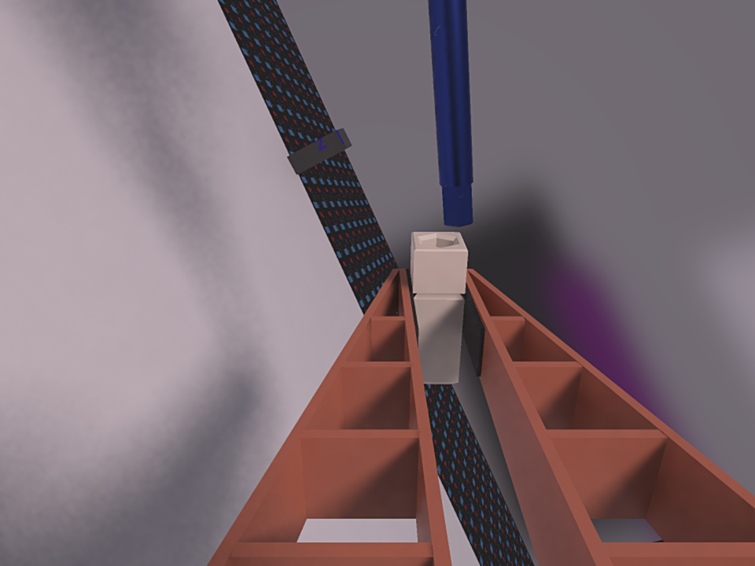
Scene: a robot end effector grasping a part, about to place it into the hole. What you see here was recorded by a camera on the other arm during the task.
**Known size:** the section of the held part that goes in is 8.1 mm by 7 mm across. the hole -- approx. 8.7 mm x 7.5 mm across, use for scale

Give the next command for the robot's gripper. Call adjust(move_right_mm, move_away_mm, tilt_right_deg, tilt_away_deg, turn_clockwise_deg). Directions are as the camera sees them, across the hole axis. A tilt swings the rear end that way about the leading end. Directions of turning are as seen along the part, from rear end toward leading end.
adjust(-4.5, -9.0, 6, 0, -6)

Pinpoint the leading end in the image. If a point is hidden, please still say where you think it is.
[458, 223]

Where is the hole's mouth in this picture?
[438, 240]

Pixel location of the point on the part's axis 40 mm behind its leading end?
[449, 46]

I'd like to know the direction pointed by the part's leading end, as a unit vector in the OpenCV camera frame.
[0.11, 0.92, 0.38]

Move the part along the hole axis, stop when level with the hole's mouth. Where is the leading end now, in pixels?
[457, 229]
